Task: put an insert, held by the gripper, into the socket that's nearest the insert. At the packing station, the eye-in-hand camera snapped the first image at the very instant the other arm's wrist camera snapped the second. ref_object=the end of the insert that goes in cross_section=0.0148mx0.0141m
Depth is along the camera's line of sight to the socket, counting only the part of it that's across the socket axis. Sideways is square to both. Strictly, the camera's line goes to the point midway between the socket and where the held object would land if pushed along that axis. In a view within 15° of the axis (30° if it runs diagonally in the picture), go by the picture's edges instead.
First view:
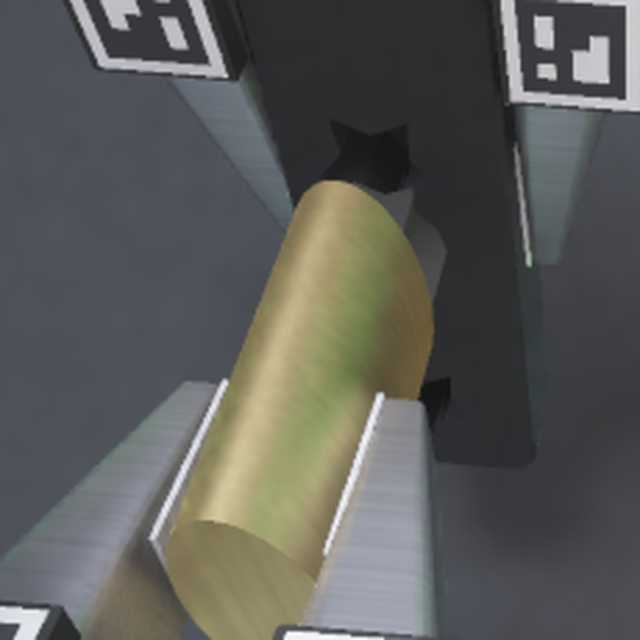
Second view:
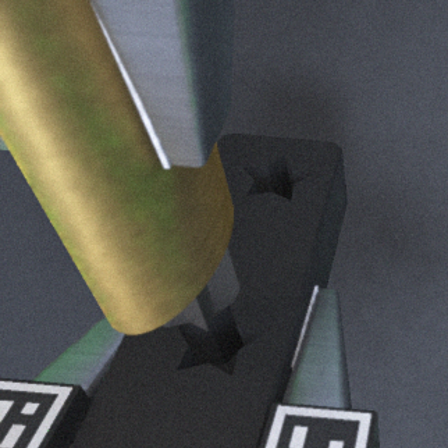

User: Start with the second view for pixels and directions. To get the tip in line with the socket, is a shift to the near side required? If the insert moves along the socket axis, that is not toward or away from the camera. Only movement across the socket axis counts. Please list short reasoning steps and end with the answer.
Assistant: The second view: tip at [196, 307], socket at [215, 341]
The first view: tip at [390, 215], socket at [376, 166]
Let g be the gap along the axis, d the offset away from the second view's camera, and s the offset to the right in the second view
s ≈ -0.5 mm
In the second view it looks 6.6 mm out along the axis: 0.62 g + 0.78 d = 6.6
In the first view it looks 3.6 mm across the axis (right is positive): 0.87 d - 0.49 s = 3.6
Solving: g = 5.8 mm, d = 3.9 mm
=> yes

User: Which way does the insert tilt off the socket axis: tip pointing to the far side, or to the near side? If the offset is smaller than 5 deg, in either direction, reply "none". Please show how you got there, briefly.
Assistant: Tip at [196, 307]
30 mm back along its center line: [137, 156]
If it were straight, that would be at [130, 166]
The difference has a component of 7.6 px to the far side
At about 4.77 px/mm, that's 7.6 / 4.77 = 1.6 mm
Its rear end leans asin(1.6 / 30) = 3° that way, so its tip points to the near side
=> none
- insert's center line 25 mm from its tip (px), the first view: [341, 366]
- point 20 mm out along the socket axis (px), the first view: [336, 271]
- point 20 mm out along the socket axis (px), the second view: [180, 265]
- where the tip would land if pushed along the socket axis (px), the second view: [206, 327]
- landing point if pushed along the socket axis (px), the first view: [400, 186]
